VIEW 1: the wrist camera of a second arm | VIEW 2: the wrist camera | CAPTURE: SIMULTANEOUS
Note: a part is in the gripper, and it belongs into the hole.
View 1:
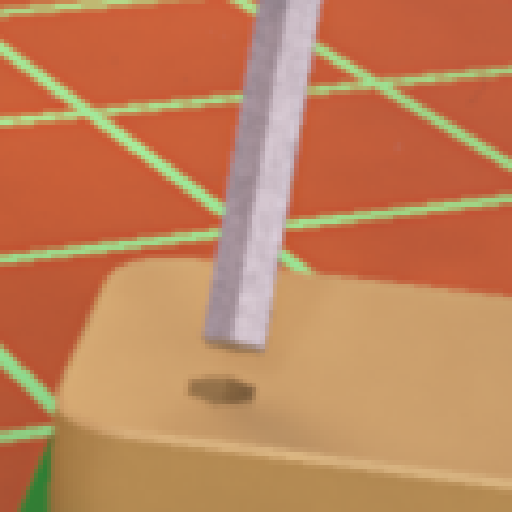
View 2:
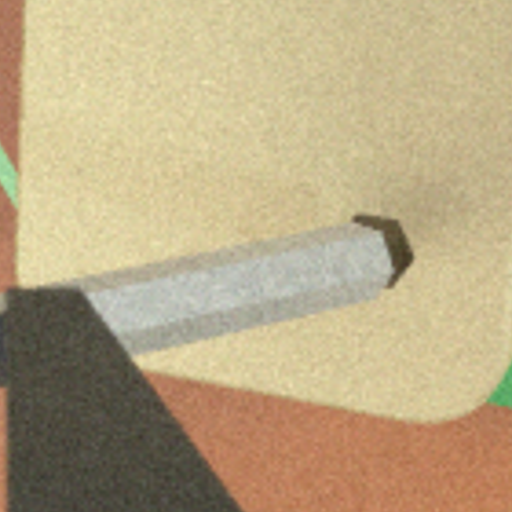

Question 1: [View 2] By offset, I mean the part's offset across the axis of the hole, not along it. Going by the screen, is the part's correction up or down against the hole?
The correction is down on the screen.
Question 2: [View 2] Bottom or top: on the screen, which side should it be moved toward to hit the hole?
bottom
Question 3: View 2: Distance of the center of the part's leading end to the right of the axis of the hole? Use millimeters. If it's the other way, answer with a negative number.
+0.5
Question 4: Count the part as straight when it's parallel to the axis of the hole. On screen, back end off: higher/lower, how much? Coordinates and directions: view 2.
Higher, 3°
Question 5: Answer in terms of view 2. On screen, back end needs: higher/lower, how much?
Lower, 3°
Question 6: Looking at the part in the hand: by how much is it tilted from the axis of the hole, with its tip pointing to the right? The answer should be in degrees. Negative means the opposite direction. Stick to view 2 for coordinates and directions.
+30
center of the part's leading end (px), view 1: (233, 347)
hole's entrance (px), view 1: (221, 390)
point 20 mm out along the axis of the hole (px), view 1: (237, 173)
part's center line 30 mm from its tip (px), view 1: (288, 12)
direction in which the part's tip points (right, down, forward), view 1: [-0.18, 0.96, -0.19]
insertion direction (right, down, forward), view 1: [-0.04, 0.95, 0.31]
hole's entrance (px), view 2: (373, 251)
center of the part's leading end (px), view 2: (367, 259)
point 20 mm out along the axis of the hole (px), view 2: (305, 339)
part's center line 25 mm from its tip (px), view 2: (115, 315)
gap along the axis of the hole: 4.3 mm
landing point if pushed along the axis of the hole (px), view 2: (380, 242)
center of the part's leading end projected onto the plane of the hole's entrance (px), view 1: (229, 393)
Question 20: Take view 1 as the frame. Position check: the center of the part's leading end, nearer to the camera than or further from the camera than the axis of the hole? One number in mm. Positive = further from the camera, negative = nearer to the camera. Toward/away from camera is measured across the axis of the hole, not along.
-0.5
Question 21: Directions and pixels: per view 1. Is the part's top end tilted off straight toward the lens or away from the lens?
Away from the lens, 30 degrees.
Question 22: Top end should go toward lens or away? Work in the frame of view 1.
toward
